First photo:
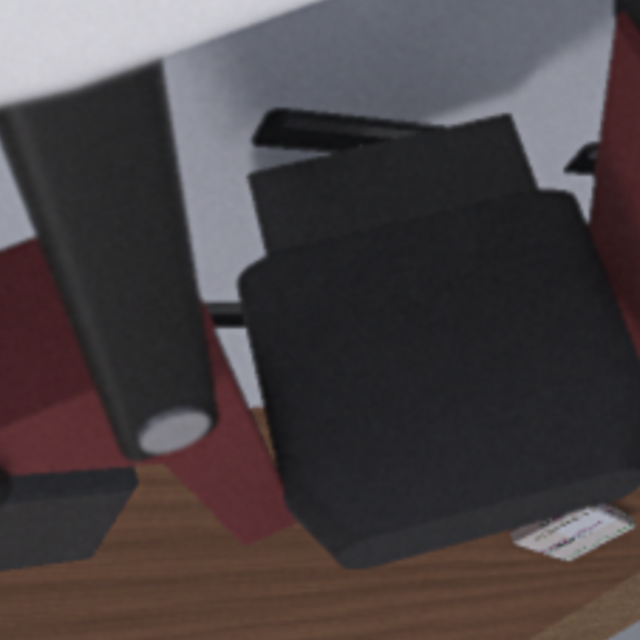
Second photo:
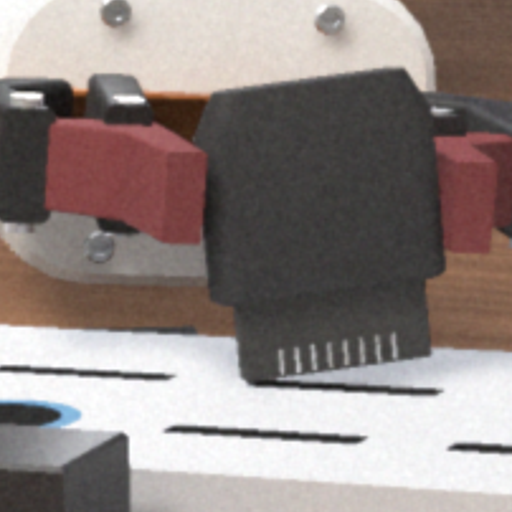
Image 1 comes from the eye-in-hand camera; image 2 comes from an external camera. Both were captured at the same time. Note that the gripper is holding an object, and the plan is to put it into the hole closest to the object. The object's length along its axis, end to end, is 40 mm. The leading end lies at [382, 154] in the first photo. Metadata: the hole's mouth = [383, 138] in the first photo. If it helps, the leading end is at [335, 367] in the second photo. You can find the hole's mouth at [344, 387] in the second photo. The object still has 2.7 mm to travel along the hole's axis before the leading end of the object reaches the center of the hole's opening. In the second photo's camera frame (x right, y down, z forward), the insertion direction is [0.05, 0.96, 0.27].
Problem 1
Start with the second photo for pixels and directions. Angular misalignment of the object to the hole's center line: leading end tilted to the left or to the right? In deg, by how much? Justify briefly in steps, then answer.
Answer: Leading end at [335, 367]
30 mm back along its center line: [315, 155]
If it were straight, that would be at [335, 154]
The difference has a component of 19.6 px to the left
At about 7.3 px/mm, that's 19.6 / 7.3 = 2.7 mm
Its tail end leans asin(2.7 / 30) = 5° that way, so its leading end points to the right
Final answer: right, 5°
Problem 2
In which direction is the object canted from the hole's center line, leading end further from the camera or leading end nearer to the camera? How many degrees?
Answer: nearer, 2°
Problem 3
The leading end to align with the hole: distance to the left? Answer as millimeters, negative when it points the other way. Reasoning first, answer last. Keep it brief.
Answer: Leading end at [335, 367], hole at [344, 387]
Gap along the axis ≈ 2.7 mm
Pushed straight in, it lands at [335, 386]
Its miss has a component of 8.5 px to the left
Scale that way ≈ 7.21 px/mm
Offset = 8.5 / 7.21 = 1.2 mm
Final answer: -1.2
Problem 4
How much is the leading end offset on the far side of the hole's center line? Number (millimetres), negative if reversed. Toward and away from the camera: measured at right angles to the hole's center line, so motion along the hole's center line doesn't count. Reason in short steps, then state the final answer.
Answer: The second photo: leading end at [335, 367], hole at [344, 387]
The first photo: leading end at [382, 154], hole at [383, 138]
Let g be the gap along the axis, d the offset away from the second photo's camera, and s the offset to the right in the second photo
s ≈ -1.2 mm
In the second photo it looks 2.8 mm out along the axis: 0.98 g + 0.2 d = 2.8
In the first photo it looks 1.3 mm out along the axis: 0.82 g - 0.54 d + 0.22 s = 1.3
Solving: g = 2.6 mm, d = 1.1 mm
Final answer: 1.1
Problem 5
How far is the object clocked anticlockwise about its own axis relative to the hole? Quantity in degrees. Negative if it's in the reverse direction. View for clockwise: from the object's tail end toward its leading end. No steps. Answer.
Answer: 33
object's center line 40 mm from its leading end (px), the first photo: [492, 515]
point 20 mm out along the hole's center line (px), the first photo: [449, 301]
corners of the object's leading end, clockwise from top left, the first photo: [245, 171], [511, 109], [511, 137], [253, 198]
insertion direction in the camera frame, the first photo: [-0.35, -0.85, 0.39]
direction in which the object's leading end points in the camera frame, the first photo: [-0.28, -0.85, 0.45]
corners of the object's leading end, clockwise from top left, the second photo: [239, 378], [425, 352], [433, 356], [245, 383]
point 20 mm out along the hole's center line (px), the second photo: [344, 246]
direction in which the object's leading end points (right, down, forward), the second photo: [0.13, 0.97, 0.22]
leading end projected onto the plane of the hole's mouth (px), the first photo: [373, 133]
